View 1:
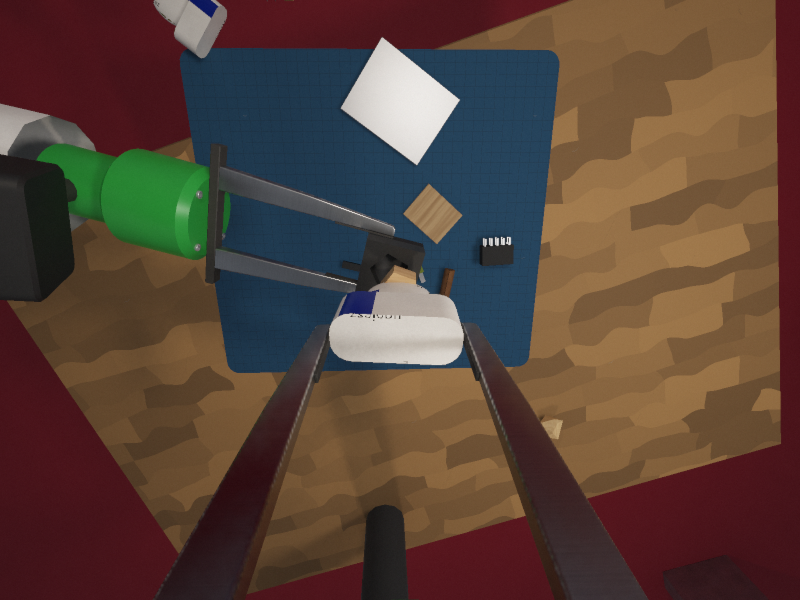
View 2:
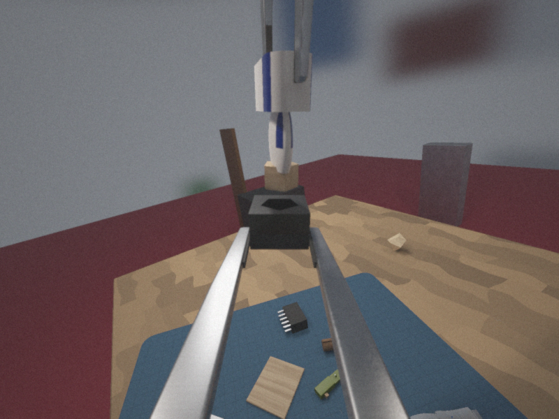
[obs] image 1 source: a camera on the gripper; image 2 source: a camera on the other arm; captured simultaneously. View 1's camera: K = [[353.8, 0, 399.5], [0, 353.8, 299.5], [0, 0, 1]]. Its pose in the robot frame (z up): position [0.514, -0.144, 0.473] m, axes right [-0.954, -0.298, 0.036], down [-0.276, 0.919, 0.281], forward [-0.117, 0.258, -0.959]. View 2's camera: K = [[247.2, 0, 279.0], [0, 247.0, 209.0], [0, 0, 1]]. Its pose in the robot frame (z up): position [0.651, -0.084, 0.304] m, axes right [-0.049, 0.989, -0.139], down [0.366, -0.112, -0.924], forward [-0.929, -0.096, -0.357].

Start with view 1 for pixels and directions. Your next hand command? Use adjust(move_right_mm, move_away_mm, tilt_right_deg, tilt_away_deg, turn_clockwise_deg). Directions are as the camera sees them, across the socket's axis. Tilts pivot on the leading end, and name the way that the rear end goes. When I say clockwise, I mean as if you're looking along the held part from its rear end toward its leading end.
adjust(-6.5, -2.4, 2, 1, 13)

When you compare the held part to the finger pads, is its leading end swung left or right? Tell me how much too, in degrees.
Right, 2°
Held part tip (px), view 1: (399, 281)
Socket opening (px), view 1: (389, 272)
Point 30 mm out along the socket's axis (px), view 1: (388, 290)
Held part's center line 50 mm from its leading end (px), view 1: (397, 317)
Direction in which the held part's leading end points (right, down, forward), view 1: [0.02, -0.39, 0.92]
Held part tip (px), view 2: (280, 186)
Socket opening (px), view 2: (279, 203)
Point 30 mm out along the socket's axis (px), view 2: (279, 157)
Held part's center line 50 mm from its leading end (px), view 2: (280, 105)
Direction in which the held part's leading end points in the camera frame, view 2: [0.01, 0.92, 0.38]
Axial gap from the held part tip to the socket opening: 9.6 mm
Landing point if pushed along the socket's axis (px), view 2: (280, 200)
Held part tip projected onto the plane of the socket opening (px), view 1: (399, 276)
